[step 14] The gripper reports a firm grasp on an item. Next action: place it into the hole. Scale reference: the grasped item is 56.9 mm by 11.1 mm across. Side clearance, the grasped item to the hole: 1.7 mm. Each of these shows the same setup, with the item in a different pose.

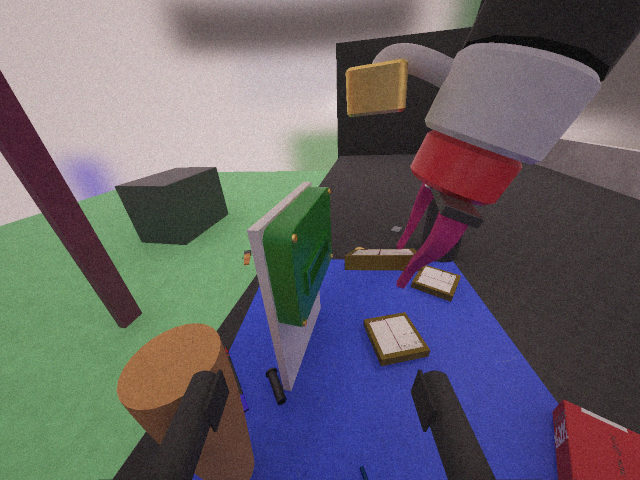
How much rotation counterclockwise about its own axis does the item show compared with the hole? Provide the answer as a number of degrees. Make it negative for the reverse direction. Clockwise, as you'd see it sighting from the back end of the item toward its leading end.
-25.6
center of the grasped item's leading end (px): [350, 258]

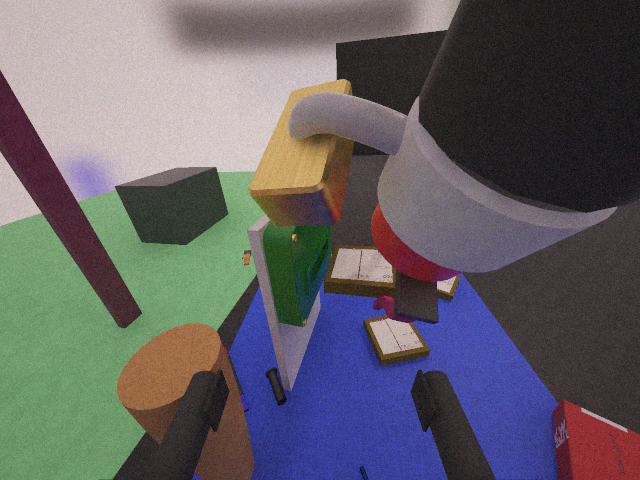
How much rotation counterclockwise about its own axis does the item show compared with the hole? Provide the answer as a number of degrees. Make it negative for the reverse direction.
0.0
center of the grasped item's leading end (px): [330, 266]

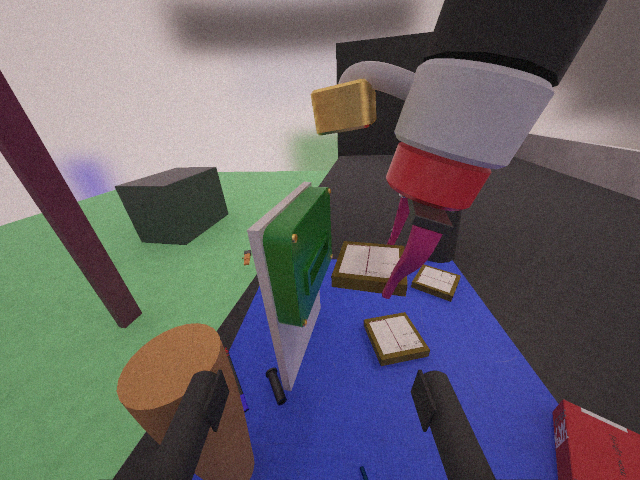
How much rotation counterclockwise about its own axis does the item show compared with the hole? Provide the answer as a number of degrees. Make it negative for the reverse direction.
0.0
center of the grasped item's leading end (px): [338, 261]

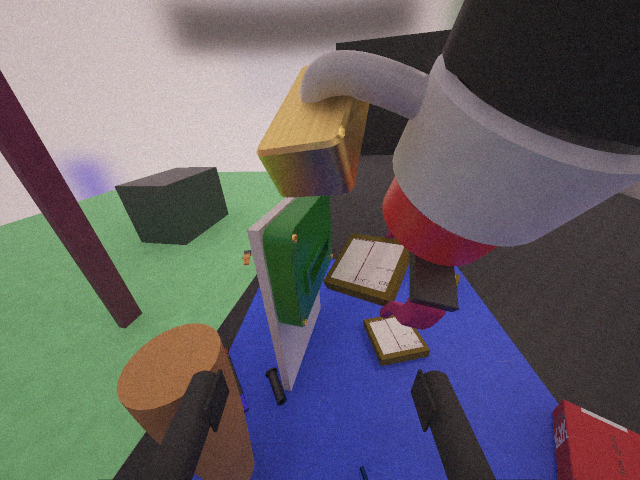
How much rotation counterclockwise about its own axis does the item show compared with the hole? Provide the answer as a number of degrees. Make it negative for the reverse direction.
+19.7
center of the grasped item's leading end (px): [340, 259]

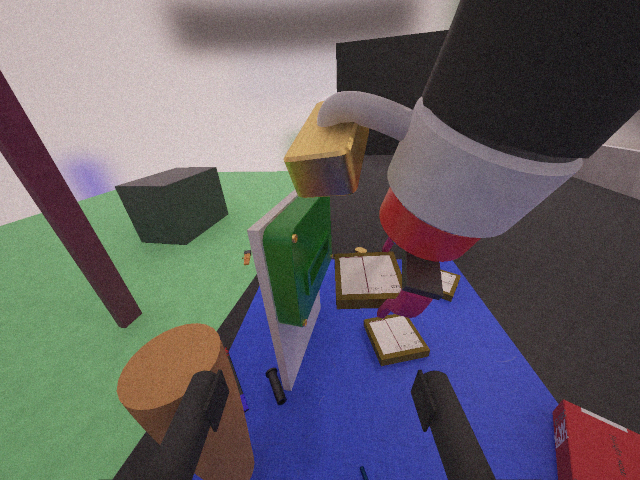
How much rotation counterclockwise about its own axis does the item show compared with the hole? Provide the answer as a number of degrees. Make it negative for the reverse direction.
+6.7
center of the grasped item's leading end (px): [335, 278]

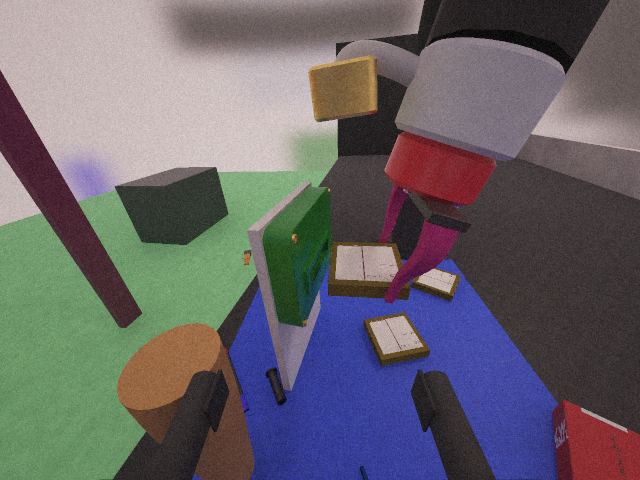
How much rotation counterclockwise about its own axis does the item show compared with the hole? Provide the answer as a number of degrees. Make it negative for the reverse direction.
+2.1
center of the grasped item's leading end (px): [330, 265]

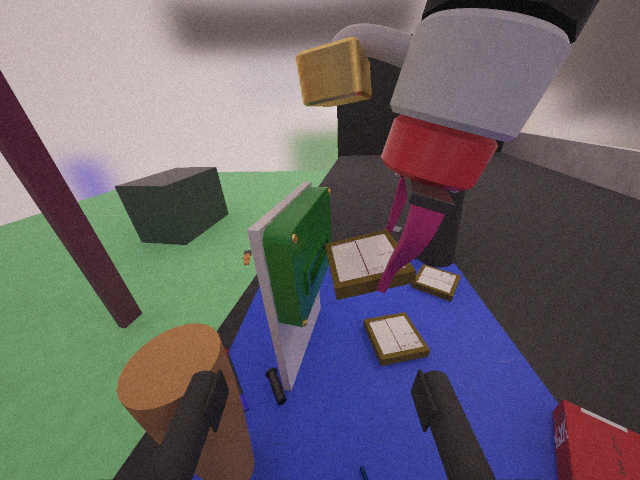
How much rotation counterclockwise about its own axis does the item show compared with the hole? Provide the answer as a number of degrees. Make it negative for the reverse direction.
+5.1
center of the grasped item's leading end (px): [330, 268]

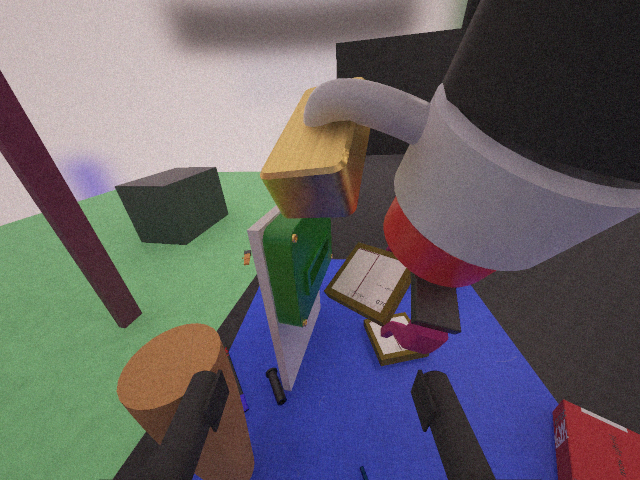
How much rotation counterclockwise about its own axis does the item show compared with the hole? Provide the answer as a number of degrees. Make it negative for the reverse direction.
+25.0
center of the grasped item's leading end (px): [343, 268]
